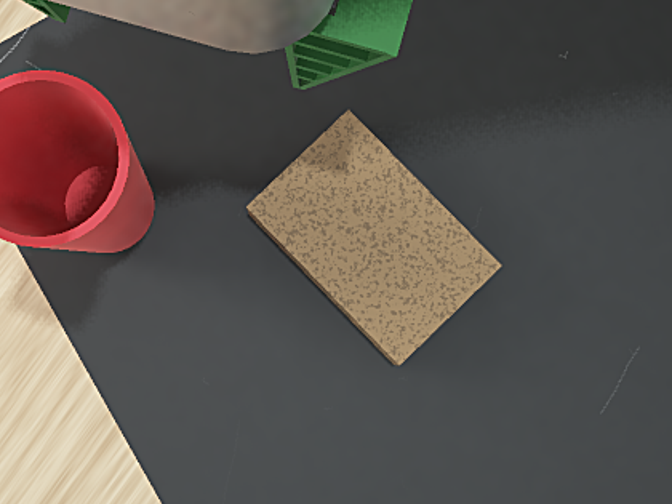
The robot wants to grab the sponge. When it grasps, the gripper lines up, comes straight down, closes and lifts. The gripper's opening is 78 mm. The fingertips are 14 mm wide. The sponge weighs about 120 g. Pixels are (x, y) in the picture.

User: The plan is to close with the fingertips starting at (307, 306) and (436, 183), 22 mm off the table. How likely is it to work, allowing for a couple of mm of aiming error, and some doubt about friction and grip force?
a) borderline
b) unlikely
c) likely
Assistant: c
